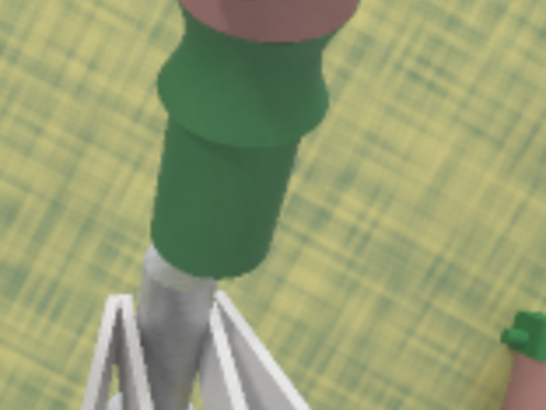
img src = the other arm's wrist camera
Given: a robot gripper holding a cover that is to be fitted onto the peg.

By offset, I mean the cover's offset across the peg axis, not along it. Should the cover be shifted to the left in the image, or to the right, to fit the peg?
It should be shifted to the left.

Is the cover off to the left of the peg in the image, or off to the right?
It's off to the right.

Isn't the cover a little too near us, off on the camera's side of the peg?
Yes
